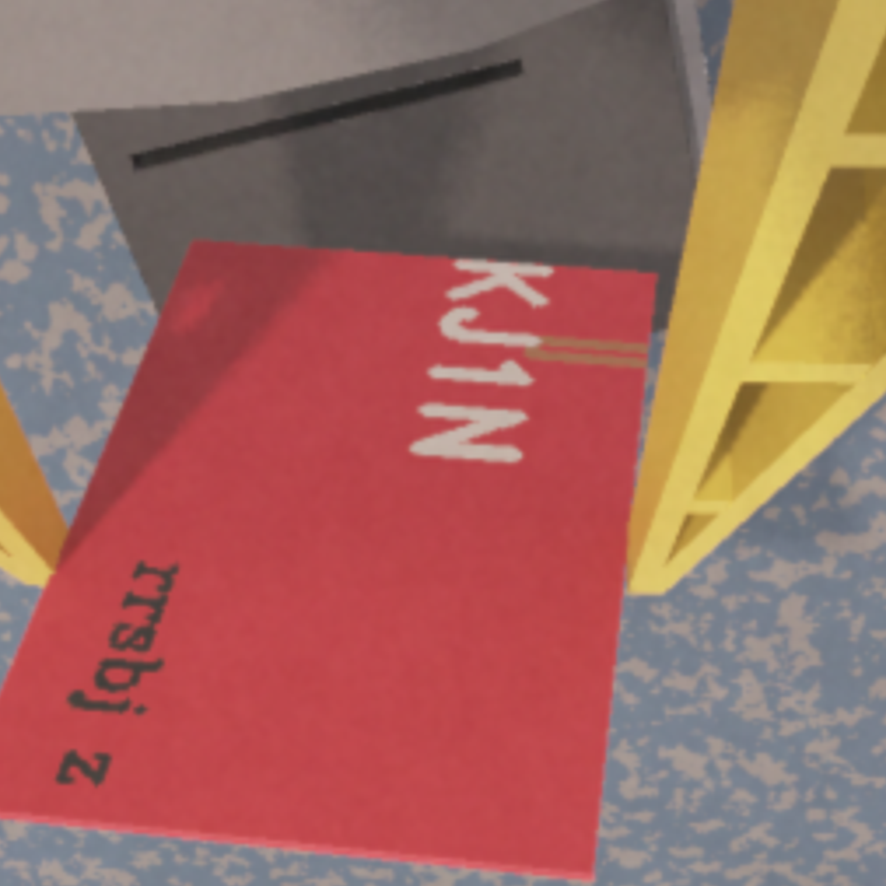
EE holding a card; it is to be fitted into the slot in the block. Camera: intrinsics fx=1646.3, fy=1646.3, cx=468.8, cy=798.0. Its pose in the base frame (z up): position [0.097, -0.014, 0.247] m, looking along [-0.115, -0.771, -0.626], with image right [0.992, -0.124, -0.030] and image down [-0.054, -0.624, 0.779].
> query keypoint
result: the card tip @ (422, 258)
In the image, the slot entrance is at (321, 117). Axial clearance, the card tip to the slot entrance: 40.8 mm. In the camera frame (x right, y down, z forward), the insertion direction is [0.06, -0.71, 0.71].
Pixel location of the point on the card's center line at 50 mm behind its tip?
(344, 551)
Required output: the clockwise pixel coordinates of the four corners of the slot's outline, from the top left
(131, 156), (517, 60), (521, 76), (137, 170)
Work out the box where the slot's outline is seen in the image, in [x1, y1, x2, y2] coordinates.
[131, 60, 521, 170]
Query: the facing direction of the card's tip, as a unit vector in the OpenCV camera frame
[0.13, -0.77, 0.63]
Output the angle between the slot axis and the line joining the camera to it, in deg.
24°
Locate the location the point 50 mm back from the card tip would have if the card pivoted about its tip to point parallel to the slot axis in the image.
(379, 510)
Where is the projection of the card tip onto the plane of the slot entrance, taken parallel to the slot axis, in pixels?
(446, 113)
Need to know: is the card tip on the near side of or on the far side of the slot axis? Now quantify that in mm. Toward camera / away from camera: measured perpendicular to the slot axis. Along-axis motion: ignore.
near side, 5.2 mm
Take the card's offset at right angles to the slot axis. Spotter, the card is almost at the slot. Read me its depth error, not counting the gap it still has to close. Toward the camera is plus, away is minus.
+5.2 mm
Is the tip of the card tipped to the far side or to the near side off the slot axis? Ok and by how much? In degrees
near side, 7°
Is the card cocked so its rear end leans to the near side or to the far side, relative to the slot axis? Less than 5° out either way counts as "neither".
far side
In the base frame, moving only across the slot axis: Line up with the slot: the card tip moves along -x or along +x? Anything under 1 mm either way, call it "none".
-x
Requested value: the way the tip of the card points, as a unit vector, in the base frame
[0.10, -0.02, -0.99]
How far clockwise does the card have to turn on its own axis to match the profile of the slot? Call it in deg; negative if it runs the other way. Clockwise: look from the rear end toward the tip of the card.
-15
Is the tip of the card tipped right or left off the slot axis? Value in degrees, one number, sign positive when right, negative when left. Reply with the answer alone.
+2
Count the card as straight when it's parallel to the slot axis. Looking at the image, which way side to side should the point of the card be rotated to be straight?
Left
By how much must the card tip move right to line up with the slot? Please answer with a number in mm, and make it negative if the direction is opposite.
-15.9
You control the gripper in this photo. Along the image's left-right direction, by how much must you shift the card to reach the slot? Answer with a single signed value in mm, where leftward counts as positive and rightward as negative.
+15.9 mm
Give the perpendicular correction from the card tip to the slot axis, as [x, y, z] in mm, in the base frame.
[-16.7, 1.1, -0.4]
